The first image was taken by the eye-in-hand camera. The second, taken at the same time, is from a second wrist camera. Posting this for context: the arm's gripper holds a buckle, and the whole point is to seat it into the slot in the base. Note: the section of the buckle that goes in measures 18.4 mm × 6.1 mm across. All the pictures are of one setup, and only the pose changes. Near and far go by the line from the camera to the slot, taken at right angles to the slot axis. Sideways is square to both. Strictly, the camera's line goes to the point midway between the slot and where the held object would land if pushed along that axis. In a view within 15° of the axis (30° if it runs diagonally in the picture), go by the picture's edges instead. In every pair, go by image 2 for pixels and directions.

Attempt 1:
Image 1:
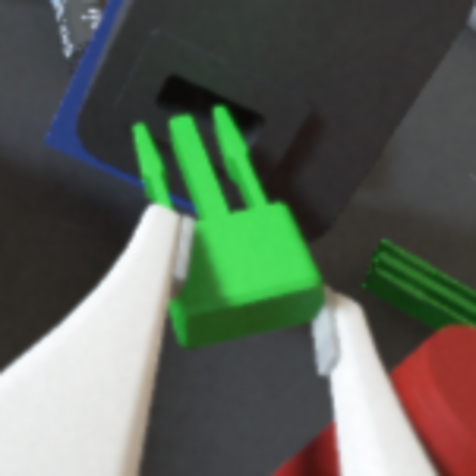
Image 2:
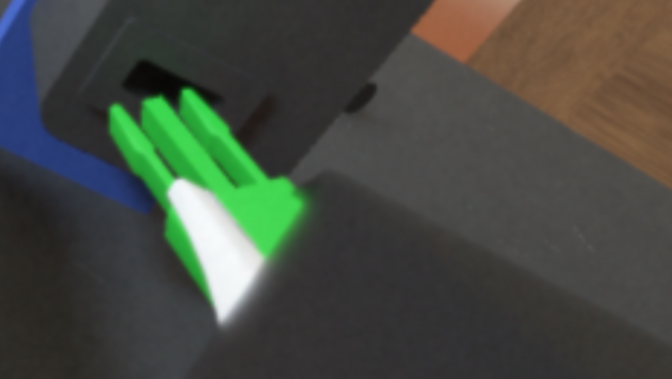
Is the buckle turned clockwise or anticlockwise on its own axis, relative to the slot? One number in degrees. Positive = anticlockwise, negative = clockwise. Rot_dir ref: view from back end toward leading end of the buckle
32
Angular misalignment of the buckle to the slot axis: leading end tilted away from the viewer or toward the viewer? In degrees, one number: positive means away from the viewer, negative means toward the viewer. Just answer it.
-14

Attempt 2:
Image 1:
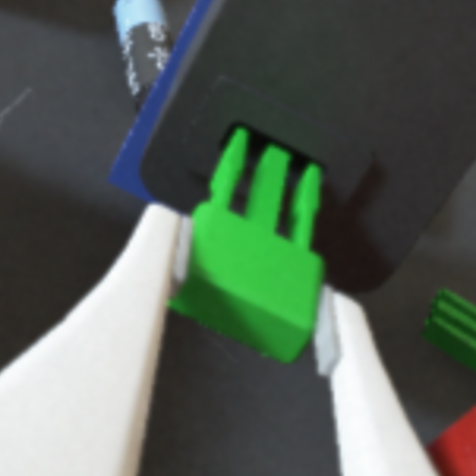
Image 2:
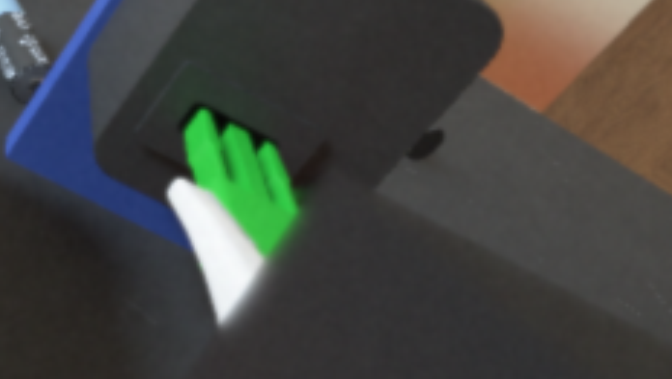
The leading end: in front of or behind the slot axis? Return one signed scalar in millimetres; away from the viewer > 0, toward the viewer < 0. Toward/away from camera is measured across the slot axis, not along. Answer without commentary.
0
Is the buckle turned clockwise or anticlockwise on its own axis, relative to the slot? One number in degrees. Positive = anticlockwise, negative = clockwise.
0
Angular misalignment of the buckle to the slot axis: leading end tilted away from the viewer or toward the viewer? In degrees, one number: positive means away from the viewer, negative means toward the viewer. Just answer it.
0

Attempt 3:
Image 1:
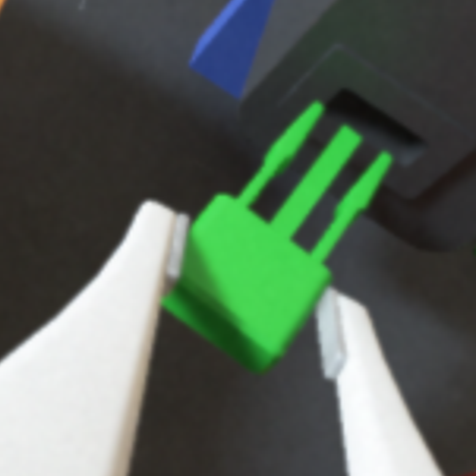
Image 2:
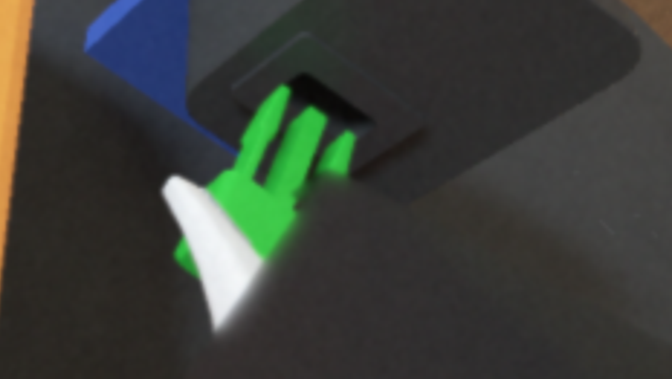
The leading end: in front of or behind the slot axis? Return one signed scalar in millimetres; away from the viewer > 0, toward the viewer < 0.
-4
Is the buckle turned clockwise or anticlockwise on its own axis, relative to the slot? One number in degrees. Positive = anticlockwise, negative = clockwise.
9
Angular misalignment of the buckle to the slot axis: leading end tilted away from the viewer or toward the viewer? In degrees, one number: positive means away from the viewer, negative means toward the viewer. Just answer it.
6

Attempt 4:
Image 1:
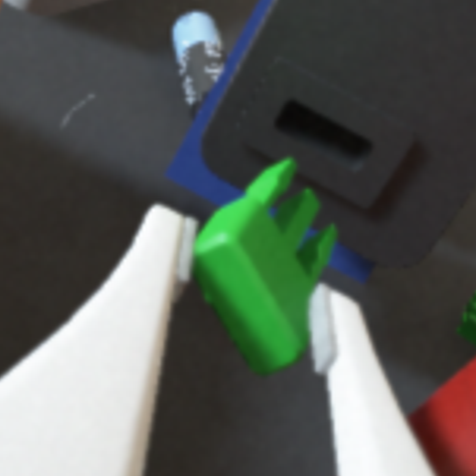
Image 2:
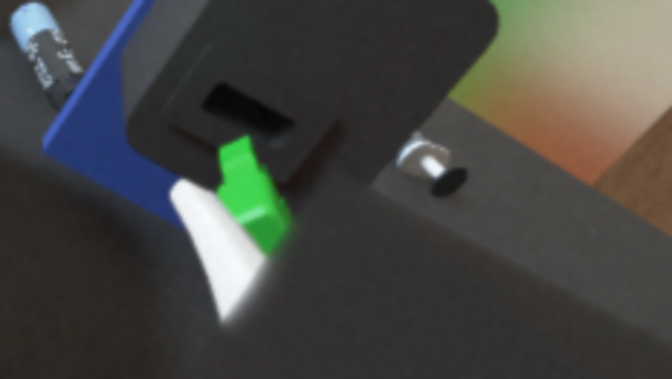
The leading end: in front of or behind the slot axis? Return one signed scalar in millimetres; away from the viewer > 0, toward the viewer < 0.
3
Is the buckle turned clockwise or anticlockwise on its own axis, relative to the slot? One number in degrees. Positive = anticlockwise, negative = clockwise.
-29
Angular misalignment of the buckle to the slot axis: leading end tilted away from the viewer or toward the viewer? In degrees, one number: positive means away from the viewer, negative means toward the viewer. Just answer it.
8

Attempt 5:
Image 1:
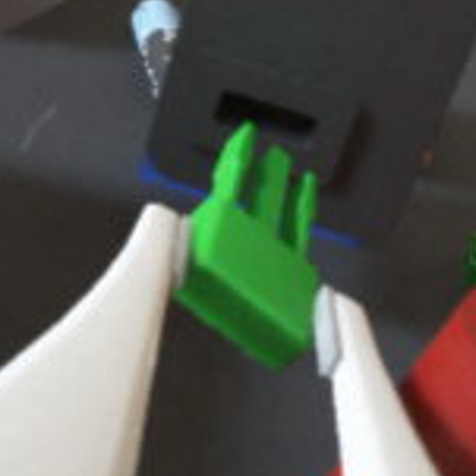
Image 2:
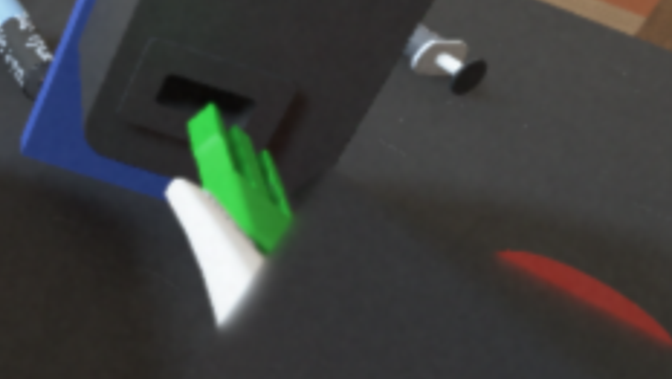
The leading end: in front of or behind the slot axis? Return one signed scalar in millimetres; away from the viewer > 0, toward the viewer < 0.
2
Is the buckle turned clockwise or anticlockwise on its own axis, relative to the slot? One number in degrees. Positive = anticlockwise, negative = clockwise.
-24
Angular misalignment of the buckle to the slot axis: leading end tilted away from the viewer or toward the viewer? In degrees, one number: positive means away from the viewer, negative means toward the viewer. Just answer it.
0

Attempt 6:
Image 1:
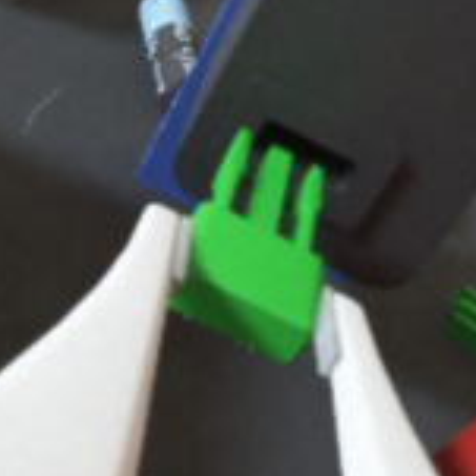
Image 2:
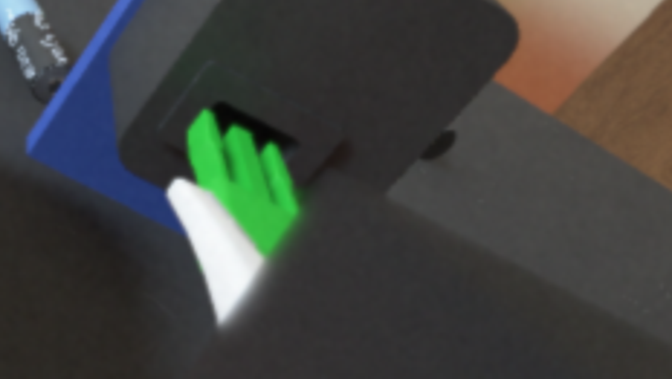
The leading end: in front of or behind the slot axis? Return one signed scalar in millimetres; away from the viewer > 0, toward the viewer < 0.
-4
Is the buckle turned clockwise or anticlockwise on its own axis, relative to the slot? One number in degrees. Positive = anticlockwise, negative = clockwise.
0
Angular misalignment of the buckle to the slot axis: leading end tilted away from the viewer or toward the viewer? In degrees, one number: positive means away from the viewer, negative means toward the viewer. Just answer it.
0
